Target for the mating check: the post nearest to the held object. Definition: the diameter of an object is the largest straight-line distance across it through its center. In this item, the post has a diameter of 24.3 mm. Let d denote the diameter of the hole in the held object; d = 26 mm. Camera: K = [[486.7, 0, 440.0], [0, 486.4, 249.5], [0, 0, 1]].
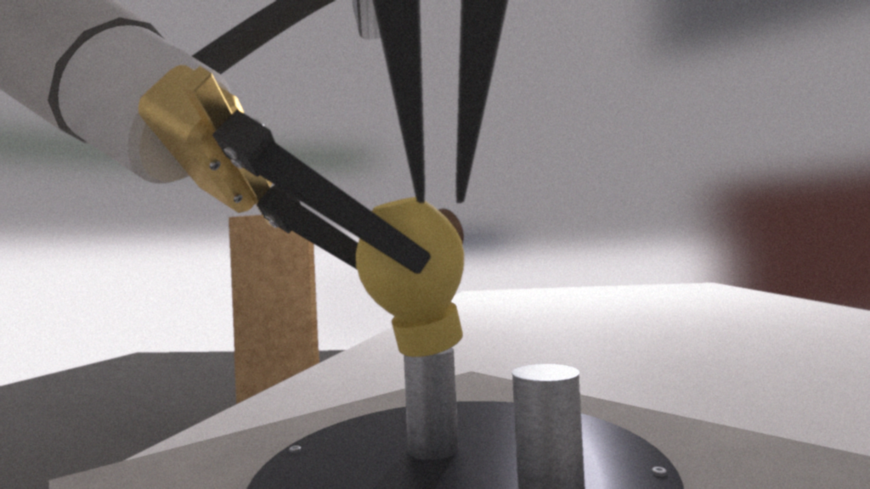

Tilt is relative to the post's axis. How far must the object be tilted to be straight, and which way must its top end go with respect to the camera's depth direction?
13 degrees, top end away from the camera
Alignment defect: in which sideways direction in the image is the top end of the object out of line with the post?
Left
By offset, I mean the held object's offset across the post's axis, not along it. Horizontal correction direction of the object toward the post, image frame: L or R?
L
